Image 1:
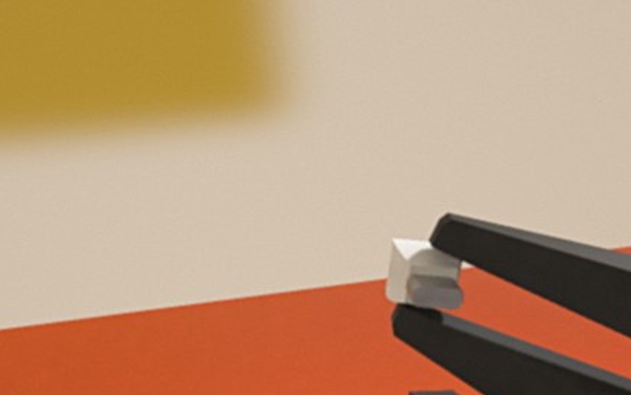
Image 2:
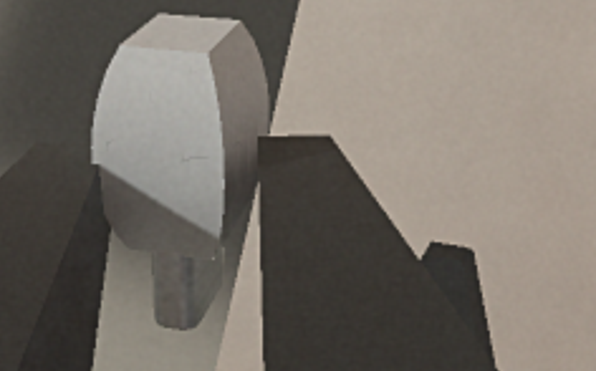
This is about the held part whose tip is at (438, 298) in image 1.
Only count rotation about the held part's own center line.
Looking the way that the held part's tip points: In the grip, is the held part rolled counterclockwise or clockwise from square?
clockwise

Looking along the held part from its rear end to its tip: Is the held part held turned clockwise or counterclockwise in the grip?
clockwise

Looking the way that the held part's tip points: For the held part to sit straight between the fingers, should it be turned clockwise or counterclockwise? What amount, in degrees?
17 degrees counterclockwise

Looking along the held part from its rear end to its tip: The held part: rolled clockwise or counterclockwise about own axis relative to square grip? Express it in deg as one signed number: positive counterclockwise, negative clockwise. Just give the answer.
-17

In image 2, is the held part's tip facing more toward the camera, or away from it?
away
